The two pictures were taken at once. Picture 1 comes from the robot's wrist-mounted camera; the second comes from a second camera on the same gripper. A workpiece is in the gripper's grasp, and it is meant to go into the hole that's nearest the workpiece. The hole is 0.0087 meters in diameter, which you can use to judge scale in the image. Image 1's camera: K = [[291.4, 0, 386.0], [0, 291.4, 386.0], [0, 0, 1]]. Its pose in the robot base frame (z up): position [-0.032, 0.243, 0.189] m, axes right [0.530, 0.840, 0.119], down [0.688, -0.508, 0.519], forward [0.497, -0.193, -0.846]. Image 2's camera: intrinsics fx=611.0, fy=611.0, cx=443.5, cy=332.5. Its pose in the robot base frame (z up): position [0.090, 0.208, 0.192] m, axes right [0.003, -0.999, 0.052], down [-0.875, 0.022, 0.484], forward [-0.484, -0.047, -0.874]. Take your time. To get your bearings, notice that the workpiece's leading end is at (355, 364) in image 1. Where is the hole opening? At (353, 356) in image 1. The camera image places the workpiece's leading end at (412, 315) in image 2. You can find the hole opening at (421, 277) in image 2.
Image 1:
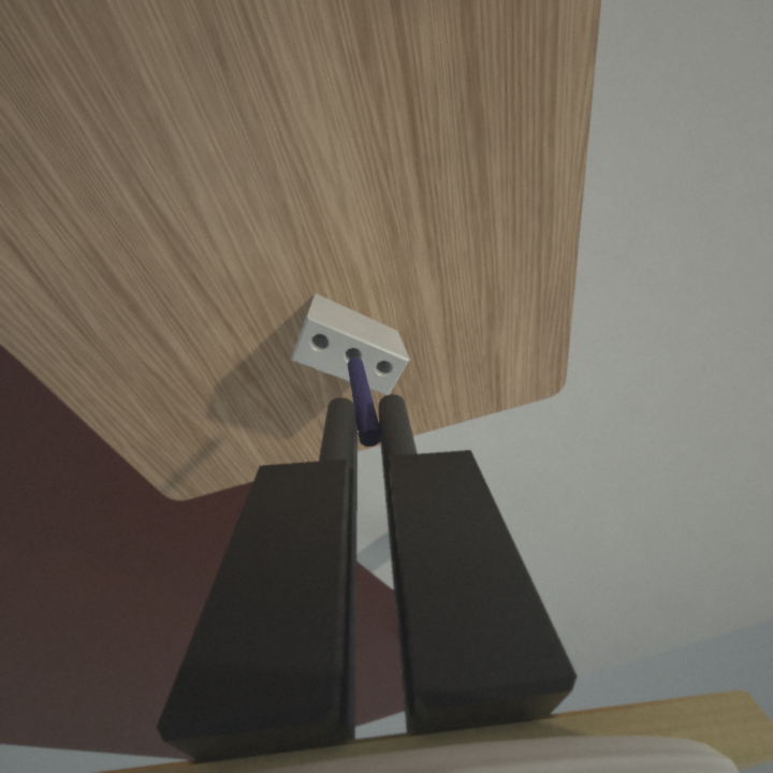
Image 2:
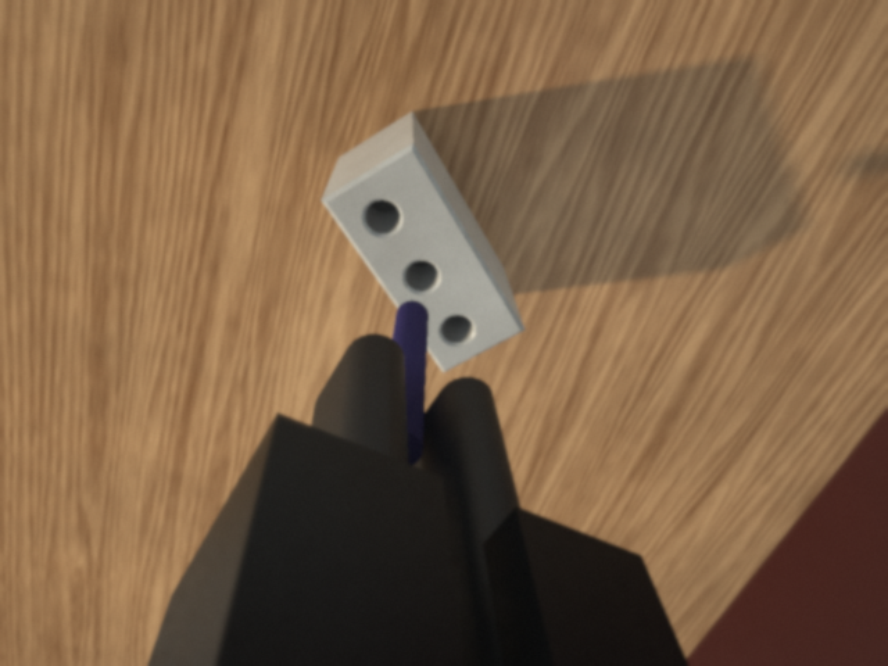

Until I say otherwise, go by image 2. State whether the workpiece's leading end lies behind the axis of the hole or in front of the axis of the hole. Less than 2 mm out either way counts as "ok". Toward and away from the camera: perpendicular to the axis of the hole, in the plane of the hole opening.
Behind
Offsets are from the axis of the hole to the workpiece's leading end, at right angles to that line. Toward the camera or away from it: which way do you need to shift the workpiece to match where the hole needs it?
Toward
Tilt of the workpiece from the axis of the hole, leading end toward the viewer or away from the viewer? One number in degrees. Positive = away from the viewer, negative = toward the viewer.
+3.2
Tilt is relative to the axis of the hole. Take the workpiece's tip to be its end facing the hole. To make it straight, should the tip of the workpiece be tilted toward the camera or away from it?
The tip should be tilted 3.2° toward the camera.
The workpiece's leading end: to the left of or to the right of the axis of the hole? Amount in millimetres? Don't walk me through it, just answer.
Left, 2.7 mm
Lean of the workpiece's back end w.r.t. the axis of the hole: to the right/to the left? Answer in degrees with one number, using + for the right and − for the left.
-2.6
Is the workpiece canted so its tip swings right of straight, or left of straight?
Right
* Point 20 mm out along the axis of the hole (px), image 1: (353, 374)
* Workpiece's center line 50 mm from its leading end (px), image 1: (369, 433)
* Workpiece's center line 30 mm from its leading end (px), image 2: (405, 378)
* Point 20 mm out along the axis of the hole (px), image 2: (423, 312)
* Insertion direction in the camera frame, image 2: [-0.05, -0.48, 0.87]
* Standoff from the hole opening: 16.9 mm
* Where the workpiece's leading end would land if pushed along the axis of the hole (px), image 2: (411, 286)
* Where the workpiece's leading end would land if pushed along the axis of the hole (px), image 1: (354, 350)
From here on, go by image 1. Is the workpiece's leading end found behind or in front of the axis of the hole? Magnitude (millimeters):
In front, 3.5 mm
